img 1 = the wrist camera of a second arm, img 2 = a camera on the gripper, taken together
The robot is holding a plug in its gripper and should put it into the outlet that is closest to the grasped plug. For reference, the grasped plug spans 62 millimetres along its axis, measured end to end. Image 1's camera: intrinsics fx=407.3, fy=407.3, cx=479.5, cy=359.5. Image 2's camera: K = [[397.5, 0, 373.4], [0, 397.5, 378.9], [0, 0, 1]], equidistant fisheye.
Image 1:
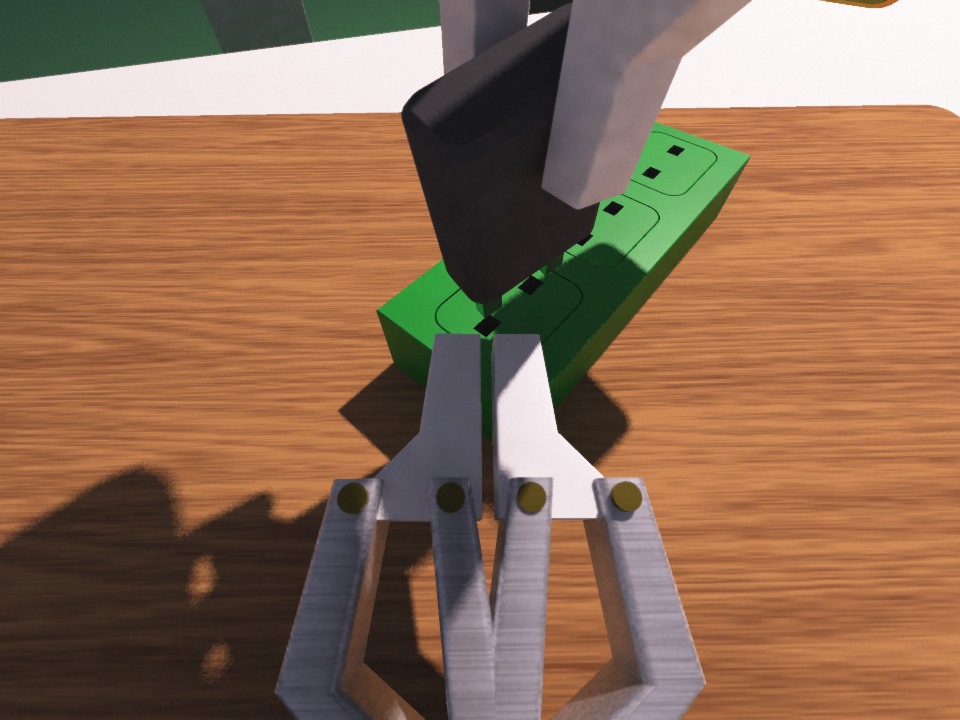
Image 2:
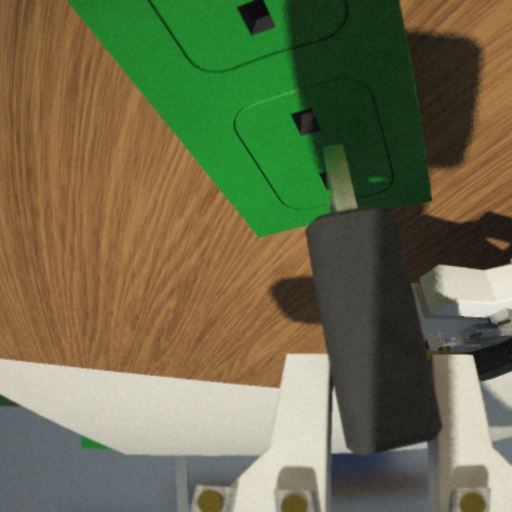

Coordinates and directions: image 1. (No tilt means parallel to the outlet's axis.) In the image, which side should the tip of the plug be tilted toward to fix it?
Left
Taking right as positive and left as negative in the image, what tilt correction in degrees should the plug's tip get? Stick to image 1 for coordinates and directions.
-3°
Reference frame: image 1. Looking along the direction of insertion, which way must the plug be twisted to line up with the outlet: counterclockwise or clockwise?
counterclockwise
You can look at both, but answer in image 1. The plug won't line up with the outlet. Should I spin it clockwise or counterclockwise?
Spin it 14° counterclockwise.
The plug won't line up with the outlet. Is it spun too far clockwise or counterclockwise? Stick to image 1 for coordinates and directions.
It's spun 14° too far clockwise.
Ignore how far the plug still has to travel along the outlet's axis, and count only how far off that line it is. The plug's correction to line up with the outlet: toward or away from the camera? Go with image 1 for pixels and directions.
Away
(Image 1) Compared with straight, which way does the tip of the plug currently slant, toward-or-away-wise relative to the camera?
Away from the camera
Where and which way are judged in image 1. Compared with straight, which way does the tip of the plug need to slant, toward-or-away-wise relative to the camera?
Toward the camera
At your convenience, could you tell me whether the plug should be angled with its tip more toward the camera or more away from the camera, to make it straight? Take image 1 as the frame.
Toward
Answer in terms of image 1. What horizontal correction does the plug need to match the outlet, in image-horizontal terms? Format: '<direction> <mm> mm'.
left 2 mm
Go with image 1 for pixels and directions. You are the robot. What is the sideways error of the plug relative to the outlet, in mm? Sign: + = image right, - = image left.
+2 mm
